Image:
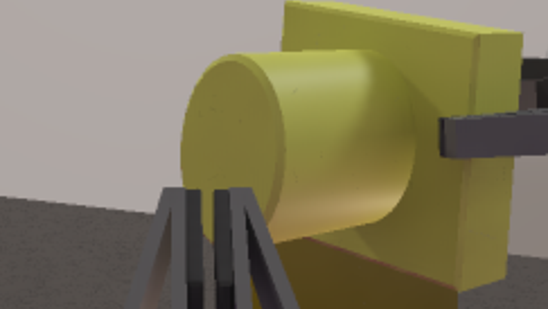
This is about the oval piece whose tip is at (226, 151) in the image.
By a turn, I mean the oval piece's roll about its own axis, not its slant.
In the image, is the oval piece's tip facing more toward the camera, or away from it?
toward
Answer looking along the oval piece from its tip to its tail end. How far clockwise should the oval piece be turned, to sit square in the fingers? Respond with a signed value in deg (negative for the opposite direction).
-8
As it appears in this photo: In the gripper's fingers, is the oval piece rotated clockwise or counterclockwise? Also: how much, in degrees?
8° clockwise
